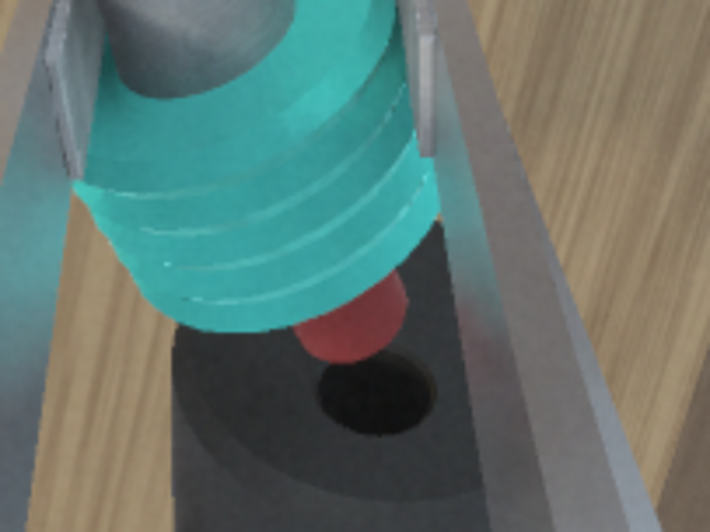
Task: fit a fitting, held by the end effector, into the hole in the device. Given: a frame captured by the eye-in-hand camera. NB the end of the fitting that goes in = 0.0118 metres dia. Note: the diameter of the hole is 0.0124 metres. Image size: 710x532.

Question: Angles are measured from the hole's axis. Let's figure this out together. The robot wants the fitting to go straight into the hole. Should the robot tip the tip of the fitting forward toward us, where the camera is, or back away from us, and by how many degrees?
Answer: Forward toward us, 8 degrees.

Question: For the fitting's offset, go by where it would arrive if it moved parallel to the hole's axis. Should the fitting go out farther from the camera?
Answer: Yes

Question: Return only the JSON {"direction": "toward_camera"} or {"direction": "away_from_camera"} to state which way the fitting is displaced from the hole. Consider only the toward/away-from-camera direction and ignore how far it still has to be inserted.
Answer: {"direction": "toward_camera"}

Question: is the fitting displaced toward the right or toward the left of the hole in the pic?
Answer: toward the left

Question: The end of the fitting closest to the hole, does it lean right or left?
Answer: It leans right.

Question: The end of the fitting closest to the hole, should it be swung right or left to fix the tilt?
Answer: It should be swung left.

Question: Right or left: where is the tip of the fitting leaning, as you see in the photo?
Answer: right
